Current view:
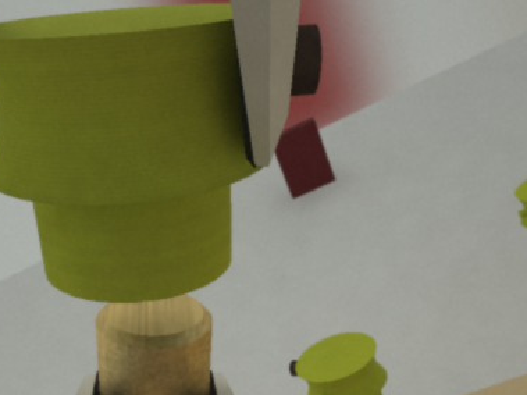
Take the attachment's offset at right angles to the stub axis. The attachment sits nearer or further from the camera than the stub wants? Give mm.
Nearer, 6.1 mm.

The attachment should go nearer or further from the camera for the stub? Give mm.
Further, 6.1 mm.

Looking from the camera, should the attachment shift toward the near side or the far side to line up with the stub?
Far side

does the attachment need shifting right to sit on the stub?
yes

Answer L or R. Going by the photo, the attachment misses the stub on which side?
L

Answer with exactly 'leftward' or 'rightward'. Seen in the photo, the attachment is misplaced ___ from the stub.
leftward

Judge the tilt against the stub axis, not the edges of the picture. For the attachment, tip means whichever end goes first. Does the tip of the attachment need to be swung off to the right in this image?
No.

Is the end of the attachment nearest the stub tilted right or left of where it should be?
right
